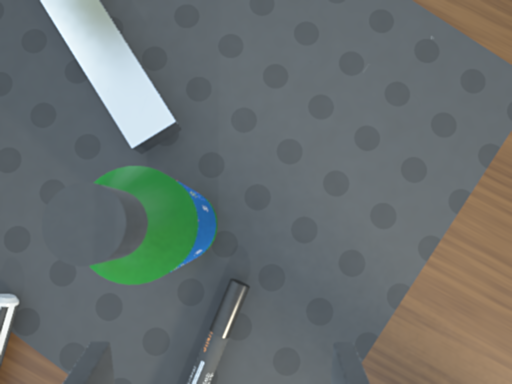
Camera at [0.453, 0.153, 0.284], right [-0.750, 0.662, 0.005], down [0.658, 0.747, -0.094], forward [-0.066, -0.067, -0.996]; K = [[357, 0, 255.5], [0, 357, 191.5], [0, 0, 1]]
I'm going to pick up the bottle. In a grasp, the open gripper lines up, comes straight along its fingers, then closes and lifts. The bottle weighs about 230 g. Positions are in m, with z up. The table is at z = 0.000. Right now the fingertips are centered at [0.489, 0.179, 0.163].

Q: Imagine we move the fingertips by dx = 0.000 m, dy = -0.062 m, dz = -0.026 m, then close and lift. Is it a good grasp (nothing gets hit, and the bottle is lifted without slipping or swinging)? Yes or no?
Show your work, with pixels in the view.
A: Open fingertips: [42, 218] and [215, 219]
Their height above the table: 0.136 m
Way in: clear.
The fingers overlap it by 0.032 m from their tips.
Width at the pads: 0.031 m
Once gripped, the pads press on it about 20° from head-on.
Weight: about 230 g
Center of mass: [159, 224]
The pads can hold that.
Answer: Yes

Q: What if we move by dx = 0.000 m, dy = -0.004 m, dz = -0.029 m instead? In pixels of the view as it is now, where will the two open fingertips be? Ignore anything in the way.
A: [135, 327] and [310, 327]

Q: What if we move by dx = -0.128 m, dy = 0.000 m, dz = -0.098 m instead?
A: [335, 159] and [448, 160]

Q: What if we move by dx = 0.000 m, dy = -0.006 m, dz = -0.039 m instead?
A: [140, 315] and [302, 316]
